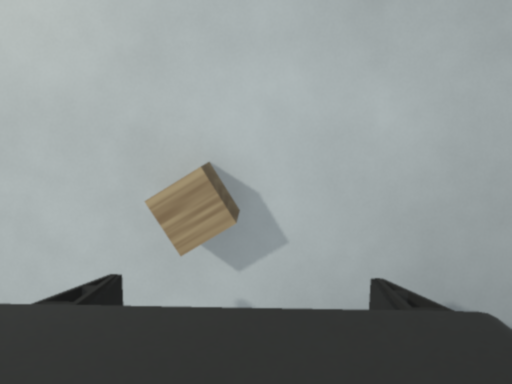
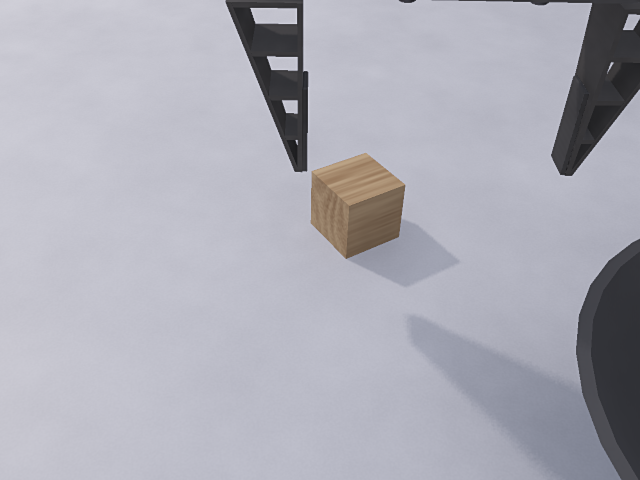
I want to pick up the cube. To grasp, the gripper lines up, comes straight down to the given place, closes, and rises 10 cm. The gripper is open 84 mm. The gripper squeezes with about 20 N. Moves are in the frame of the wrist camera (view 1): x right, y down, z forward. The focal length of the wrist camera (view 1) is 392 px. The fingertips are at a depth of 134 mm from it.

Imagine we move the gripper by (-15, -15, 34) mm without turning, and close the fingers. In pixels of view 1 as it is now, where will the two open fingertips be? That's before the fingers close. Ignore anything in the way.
(114, 235) and (310, 238)

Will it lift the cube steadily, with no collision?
No

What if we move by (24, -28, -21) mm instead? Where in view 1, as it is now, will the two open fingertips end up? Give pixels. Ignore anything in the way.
(180, 211) and (473, 216)

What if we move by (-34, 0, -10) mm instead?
(3, 298) and (270, 303)

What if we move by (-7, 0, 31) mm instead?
(131, 272) and (331, 275)

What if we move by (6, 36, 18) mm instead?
(154, 371) and (371, 375)

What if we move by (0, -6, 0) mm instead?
(123, 273) and (369, 277)
